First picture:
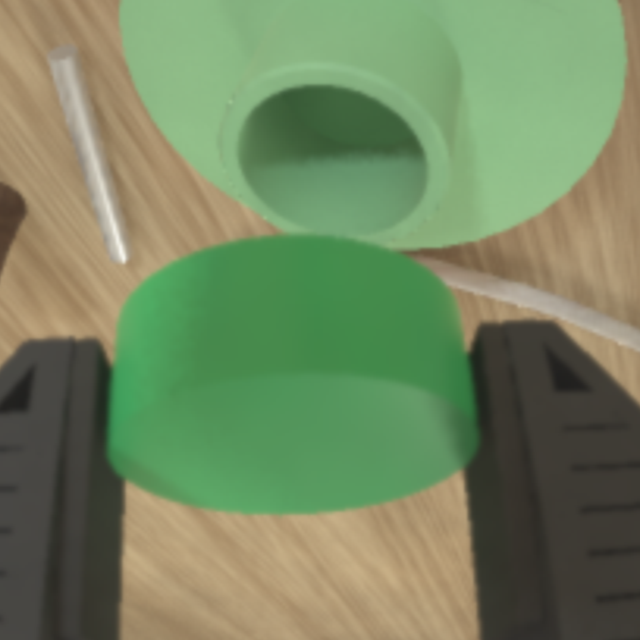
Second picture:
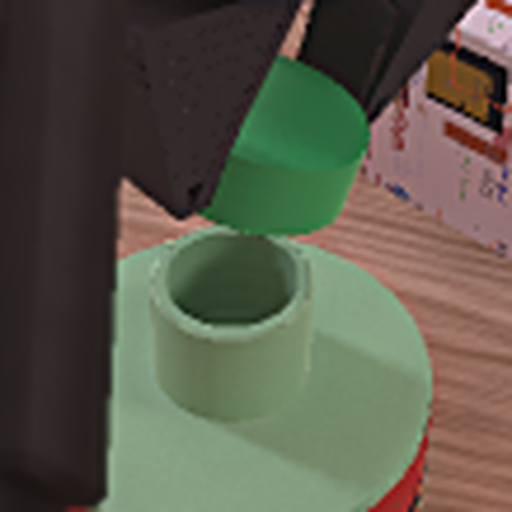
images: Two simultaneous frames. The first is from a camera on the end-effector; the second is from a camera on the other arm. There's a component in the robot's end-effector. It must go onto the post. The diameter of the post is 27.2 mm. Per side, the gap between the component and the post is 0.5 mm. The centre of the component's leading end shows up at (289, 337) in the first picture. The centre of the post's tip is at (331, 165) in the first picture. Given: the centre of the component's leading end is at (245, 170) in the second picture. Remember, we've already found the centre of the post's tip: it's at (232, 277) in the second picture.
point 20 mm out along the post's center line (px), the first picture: (291, 290)
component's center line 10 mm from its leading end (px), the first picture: (292, 432)
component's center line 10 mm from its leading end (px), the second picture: (263, 119)
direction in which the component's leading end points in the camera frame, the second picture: [-0.32, 0.83, 0.45]
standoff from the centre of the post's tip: 24.3 mm
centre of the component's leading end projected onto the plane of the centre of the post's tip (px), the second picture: (243, 280)
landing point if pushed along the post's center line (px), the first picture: (337, 179)

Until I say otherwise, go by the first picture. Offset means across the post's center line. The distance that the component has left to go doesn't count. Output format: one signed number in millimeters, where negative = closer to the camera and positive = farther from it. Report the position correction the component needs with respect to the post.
-1.7

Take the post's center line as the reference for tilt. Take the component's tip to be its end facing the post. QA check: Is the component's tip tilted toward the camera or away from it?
The tip is tilted 5° toward the camera.

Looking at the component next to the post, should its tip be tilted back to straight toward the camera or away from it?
Its tip should be tilted back away from the camera.

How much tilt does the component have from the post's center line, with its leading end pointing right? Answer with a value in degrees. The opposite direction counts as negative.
-17
